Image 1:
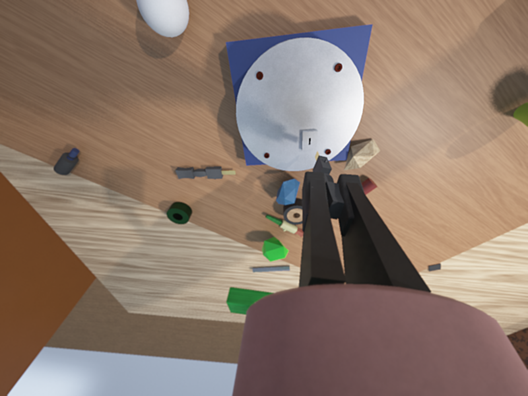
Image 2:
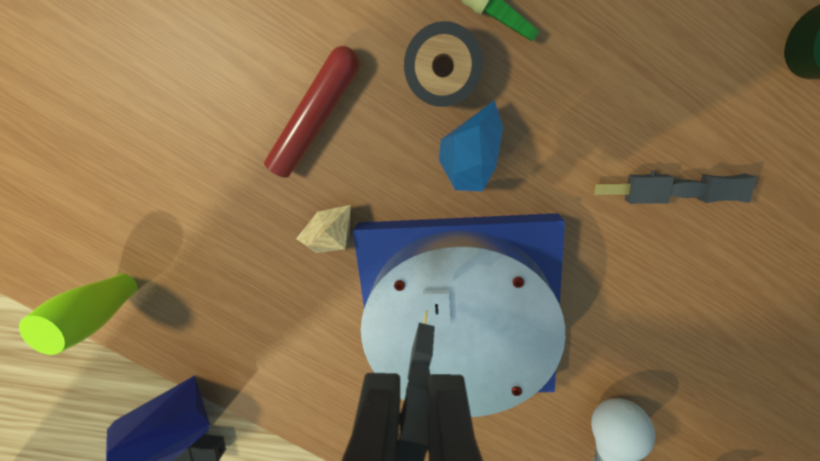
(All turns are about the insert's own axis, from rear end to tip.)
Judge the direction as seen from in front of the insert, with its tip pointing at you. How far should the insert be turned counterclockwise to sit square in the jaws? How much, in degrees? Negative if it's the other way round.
-12

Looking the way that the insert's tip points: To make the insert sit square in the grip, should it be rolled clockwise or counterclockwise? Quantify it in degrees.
12° counterclockwise
